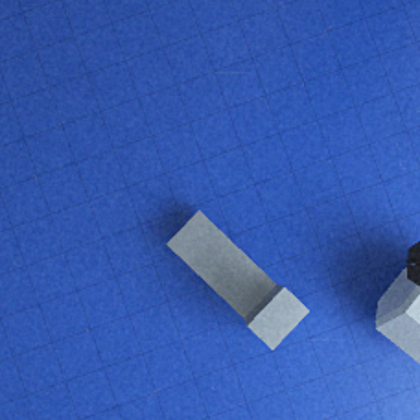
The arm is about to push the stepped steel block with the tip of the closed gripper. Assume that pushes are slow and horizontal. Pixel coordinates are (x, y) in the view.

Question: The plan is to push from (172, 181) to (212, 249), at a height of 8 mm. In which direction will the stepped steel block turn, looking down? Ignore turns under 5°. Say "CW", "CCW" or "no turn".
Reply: no turn
